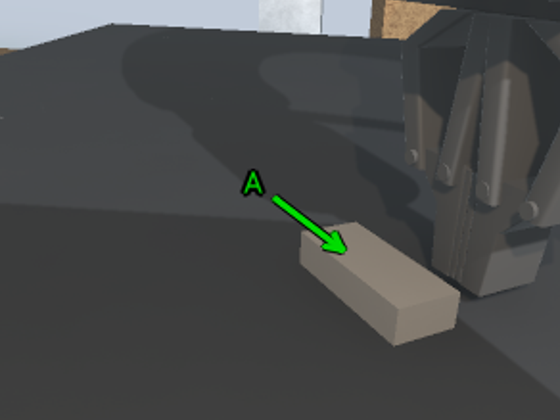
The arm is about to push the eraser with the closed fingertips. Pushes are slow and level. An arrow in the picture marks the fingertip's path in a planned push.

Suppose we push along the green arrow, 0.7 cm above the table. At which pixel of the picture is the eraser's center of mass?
[372, 276]

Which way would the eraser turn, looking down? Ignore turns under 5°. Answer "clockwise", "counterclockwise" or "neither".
neither
